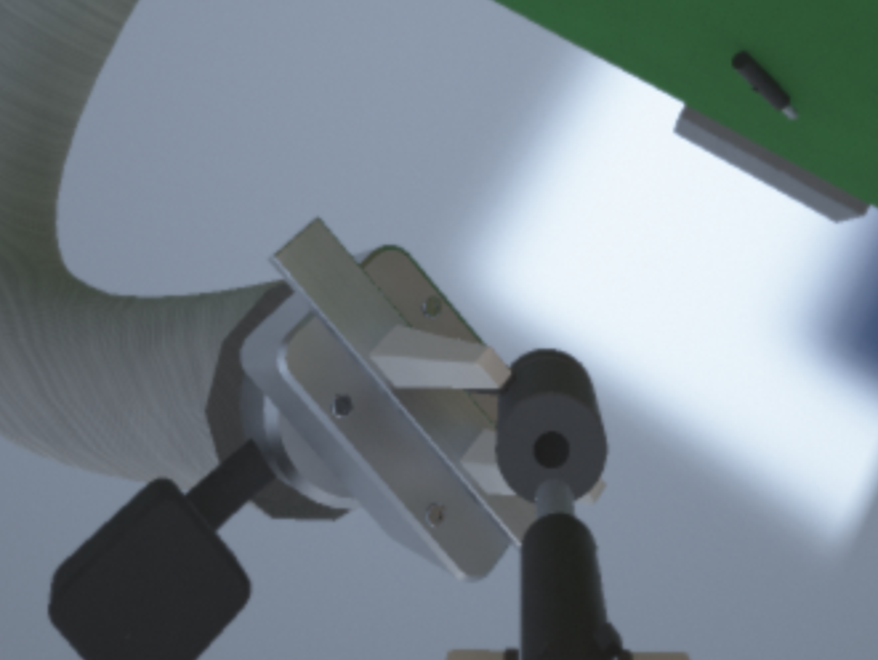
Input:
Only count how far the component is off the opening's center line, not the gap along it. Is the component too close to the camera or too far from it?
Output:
Too far
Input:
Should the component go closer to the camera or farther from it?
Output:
Closer
